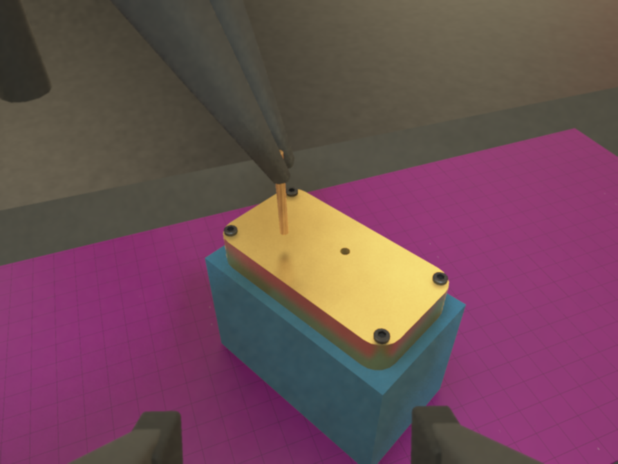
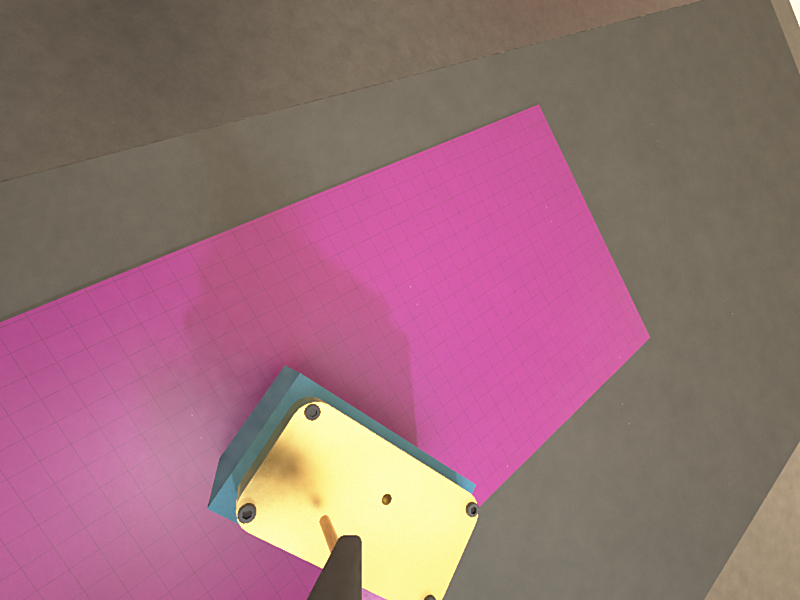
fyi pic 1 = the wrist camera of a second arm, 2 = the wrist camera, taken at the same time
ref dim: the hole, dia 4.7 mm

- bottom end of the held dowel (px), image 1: (284, 232)
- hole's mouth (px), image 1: (345, 251)
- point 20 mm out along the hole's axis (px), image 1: (347, 217)
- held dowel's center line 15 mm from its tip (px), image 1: (282, 206)
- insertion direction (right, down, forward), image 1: [0.00, 0.74, 0.67]
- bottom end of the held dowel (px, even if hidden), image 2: (324, 520)
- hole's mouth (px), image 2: (386, 499)
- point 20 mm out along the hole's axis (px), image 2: (405, 520)
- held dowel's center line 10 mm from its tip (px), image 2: (329, 531)
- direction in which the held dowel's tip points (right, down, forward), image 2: [-0.36, 0.16, 0.92]
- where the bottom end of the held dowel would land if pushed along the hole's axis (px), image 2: (320, 512)
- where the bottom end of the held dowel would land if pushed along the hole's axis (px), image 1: (284, 244)
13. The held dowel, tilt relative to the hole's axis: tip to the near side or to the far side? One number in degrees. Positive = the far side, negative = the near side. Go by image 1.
-3
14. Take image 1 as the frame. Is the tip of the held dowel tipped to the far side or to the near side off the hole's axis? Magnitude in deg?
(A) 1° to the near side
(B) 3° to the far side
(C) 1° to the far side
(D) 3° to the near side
D
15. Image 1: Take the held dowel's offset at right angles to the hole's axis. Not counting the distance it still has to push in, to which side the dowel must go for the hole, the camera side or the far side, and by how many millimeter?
To the camera side, 4.0 mm.
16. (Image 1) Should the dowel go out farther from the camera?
No
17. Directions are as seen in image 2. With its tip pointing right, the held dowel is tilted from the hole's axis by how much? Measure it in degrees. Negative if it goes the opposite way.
2
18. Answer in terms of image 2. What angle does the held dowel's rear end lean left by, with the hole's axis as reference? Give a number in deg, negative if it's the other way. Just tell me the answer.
2
